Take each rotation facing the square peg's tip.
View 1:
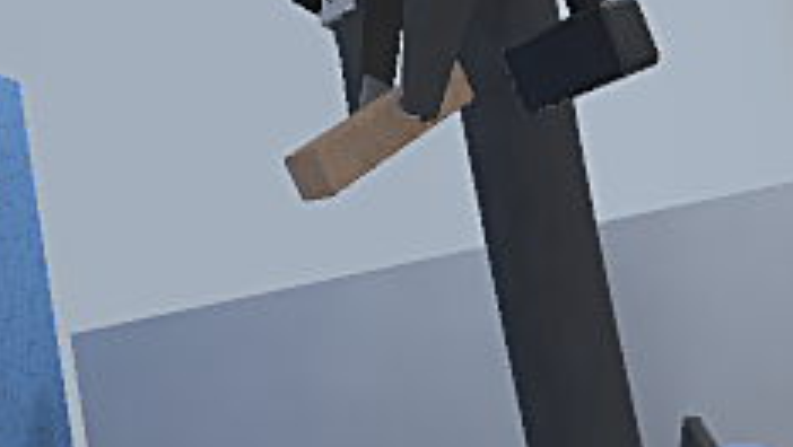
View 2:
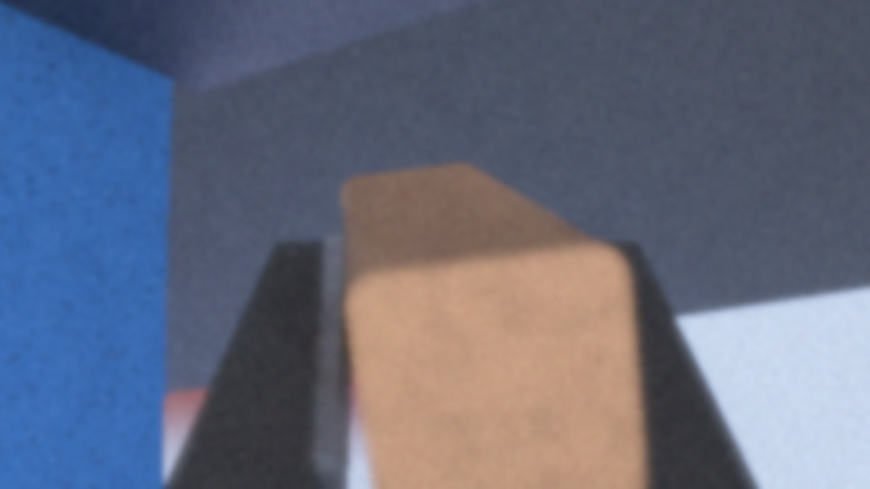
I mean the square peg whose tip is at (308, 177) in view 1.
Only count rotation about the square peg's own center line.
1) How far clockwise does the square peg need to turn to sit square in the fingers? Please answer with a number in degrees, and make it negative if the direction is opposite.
-7
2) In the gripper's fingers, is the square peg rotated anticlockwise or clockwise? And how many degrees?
7° clockwise
